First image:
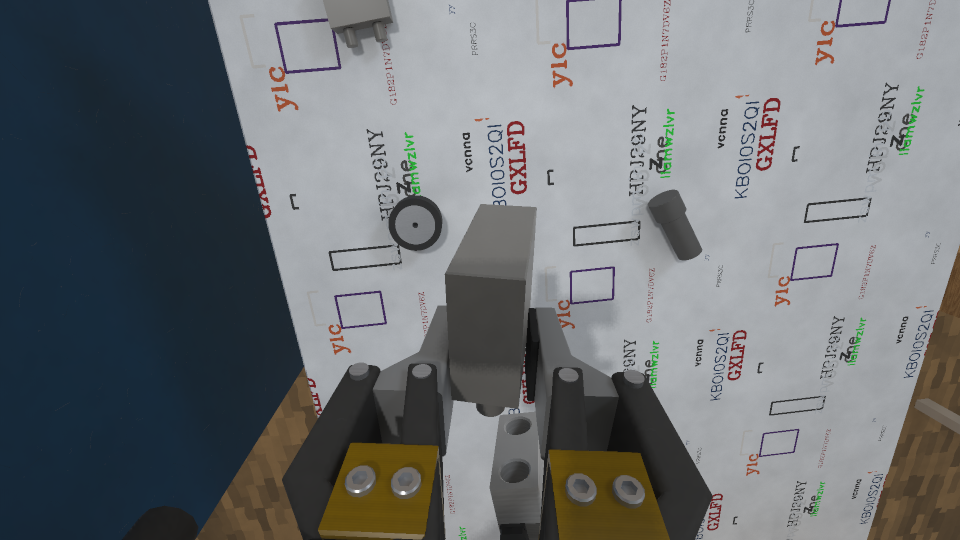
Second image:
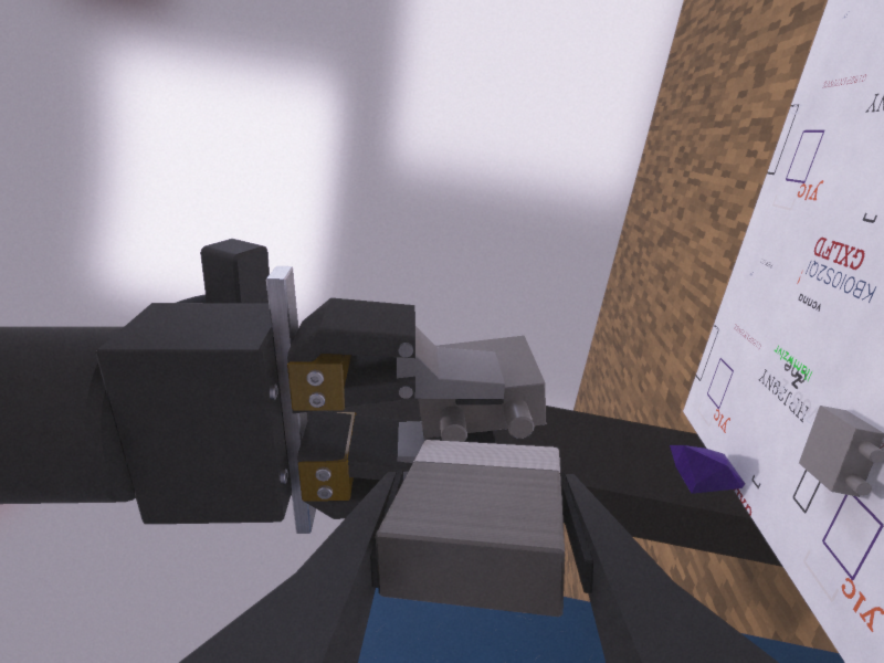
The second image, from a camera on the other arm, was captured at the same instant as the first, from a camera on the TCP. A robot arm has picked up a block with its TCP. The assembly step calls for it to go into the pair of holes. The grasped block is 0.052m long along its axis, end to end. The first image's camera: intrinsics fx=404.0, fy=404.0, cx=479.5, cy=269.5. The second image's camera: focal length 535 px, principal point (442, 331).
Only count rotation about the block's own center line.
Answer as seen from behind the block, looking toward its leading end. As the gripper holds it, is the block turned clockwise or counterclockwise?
clockwise

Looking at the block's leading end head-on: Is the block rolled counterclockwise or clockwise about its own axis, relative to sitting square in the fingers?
counterclockwise
